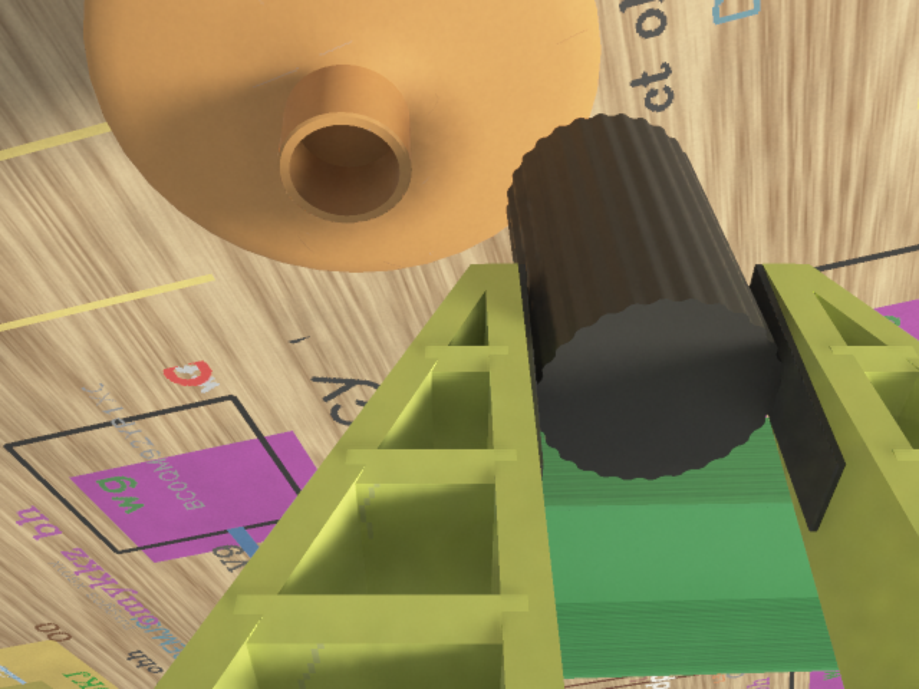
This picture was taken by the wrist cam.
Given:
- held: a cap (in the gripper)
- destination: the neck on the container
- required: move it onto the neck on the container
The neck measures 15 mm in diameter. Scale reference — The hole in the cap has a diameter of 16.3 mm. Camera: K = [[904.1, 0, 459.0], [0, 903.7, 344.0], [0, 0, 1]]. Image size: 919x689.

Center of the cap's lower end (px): (599, 200)
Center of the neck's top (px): (344, 172)
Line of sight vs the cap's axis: 33°
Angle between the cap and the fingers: 2°
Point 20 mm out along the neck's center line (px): (338, 294)
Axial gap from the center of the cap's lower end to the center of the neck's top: 6.0 mm
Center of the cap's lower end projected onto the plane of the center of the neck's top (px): (590, 167)
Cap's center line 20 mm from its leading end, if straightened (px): (634, 331)

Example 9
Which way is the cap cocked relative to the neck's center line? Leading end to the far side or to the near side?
Far side

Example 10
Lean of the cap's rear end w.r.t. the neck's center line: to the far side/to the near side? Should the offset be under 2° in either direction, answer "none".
Near side

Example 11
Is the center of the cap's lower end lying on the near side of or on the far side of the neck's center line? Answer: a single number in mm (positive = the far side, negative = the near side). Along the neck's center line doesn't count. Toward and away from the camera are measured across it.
3.2

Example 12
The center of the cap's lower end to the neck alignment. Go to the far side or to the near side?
Near side
